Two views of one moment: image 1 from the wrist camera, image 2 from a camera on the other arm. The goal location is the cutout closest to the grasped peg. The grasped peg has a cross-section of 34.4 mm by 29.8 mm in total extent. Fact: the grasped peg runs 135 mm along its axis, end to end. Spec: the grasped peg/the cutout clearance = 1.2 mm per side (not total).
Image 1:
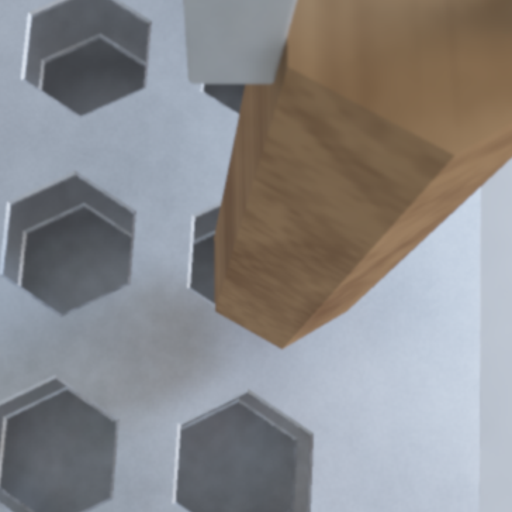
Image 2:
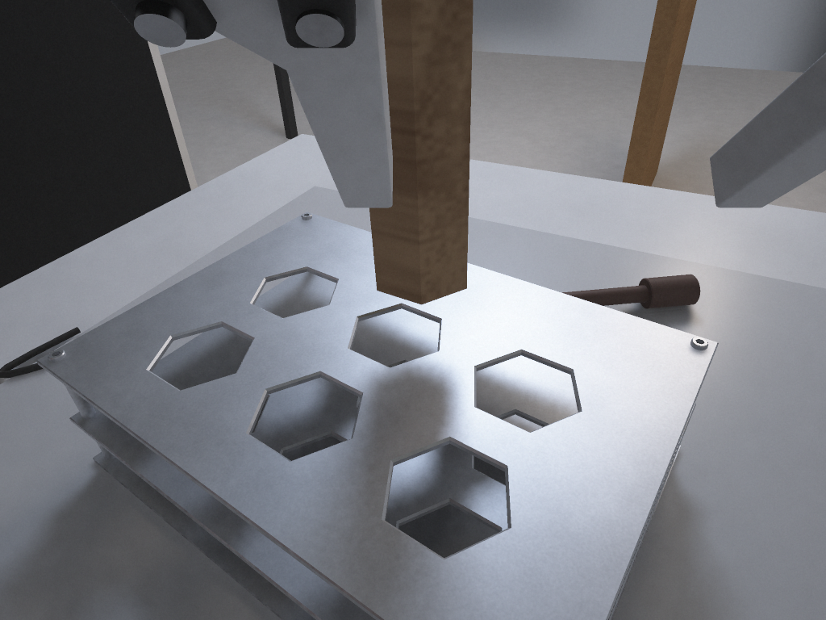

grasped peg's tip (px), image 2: (421, 275)

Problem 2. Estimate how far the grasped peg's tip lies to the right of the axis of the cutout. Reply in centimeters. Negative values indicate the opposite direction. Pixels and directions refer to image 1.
+0.31

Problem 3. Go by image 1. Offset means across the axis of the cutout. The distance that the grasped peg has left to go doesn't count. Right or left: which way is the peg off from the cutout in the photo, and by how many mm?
Right, 3.1 mm
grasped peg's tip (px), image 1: (280, 274)
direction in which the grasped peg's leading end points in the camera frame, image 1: [0.00, 0.22, 0.98]
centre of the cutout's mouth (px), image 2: (396, 333)
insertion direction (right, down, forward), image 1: [0.00, 0.22, 0.98]
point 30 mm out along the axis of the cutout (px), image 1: (266, 226)

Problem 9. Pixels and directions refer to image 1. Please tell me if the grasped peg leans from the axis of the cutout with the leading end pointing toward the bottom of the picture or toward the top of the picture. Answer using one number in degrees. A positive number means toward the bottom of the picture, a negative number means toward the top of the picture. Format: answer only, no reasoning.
0

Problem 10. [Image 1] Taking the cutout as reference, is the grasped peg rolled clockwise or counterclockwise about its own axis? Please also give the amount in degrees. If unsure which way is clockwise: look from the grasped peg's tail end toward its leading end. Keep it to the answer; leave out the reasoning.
counterclockwise, 4°

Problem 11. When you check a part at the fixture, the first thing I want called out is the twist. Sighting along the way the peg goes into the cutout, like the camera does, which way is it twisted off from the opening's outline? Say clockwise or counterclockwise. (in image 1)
counterclockwise

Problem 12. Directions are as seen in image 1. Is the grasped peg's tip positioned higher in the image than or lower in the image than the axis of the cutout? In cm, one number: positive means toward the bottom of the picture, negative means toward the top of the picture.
+1.04

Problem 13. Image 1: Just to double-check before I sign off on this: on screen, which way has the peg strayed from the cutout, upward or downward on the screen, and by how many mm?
Downward, 10.4 mm
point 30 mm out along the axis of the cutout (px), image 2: (391, 265)
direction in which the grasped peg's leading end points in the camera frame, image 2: [0.04, 0.81, 0.58]
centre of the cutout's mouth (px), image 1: (255, 255)
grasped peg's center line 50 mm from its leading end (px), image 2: (416, 130)
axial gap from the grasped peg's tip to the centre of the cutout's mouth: 2.71 cm
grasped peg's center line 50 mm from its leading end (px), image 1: (312, 216)
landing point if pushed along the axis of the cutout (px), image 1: (267, 295)
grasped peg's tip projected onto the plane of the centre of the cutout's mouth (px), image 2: (424, 336)

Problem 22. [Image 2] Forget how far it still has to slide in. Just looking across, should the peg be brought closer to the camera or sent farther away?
farther away

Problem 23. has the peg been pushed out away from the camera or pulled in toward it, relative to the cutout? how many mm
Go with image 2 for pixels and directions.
pulled in toward the camera, 3.1 mm
